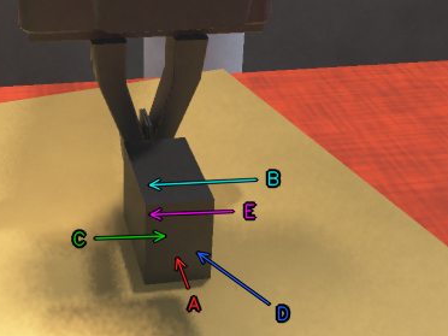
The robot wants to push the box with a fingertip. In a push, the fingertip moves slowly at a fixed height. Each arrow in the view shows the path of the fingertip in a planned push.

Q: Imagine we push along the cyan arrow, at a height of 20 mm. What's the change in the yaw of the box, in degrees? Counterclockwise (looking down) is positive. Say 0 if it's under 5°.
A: 45
